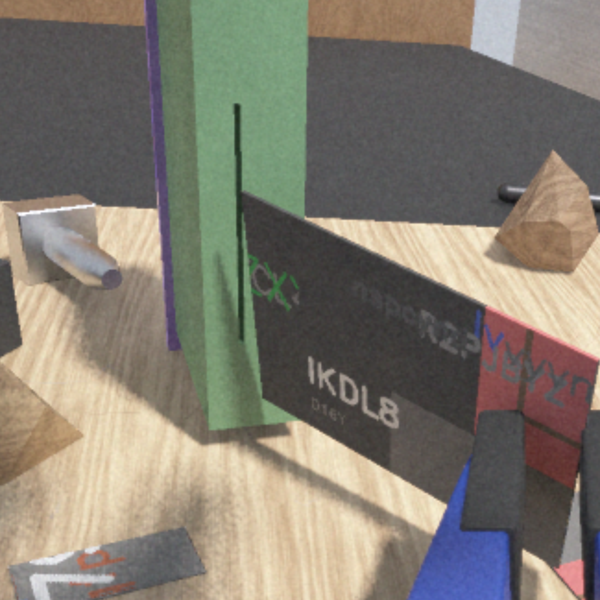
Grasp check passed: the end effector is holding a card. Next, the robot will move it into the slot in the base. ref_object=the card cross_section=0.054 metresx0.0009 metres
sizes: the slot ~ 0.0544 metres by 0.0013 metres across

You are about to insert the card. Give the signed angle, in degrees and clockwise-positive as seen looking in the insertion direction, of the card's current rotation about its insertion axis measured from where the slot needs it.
-8°

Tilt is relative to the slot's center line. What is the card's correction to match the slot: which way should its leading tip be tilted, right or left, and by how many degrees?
Right, 27 degrees

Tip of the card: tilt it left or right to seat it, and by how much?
Right by 27°

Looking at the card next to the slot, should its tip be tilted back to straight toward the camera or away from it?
Its tip should be tilted back away from the camera.

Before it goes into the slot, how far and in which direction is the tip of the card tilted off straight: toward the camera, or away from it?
18° toward the camera

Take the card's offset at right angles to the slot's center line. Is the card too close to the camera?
No.

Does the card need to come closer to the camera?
Yes.
